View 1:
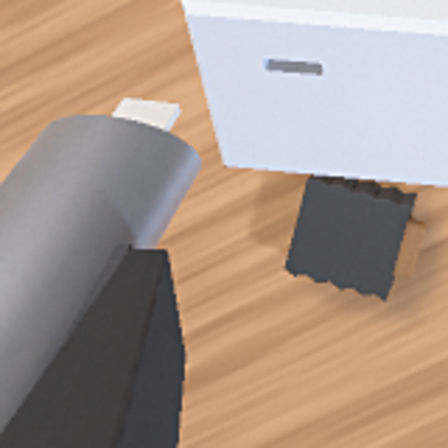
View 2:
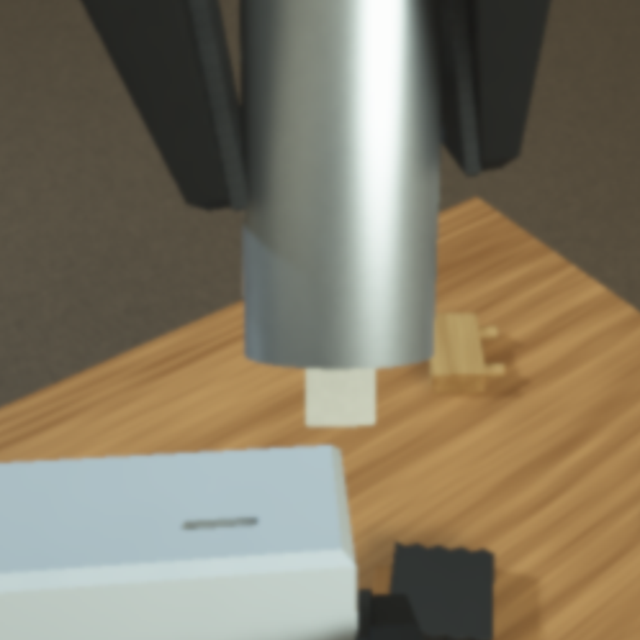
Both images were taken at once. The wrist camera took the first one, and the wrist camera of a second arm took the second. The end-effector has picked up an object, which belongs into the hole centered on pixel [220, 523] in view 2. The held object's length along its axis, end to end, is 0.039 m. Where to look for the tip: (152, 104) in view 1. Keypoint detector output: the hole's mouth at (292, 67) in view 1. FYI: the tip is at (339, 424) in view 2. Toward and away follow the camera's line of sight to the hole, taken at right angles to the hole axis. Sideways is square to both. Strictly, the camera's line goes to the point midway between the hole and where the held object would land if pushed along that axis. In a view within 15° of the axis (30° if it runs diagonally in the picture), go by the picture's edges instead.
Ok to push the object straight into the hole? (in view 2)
Not yet. Shift the object 12 mm left and 3 mm away from the camera. Then push it straight in.
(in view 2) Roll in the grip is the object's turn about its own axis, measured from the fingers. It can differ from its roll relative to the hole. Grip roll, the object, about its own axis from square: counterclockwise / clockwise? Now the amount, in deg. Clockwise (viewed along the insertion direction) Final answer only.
Counterclockwise, 1°
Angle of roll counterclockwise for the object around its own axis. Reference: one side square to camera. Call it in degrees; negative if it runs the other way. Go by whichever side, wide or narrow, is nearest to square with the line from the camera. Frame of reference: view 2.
3
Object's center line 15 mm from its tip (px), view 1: (79, 212)
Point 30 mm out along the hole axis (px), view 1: (190, 279)
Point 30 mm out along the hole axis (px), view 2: (201, 219)
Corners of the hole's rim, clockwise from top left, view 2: (182, 521), (258, 516), (257, 525), (180, 530)
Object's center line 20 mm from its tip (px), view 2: (341, 212)
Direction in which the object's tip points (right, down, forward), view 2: [-0.03, 0.98, 0.22]
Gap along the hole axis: 11 mm
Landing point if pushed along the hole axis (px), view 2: (342, 528)
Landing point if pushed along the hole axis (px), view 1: (192, 41)
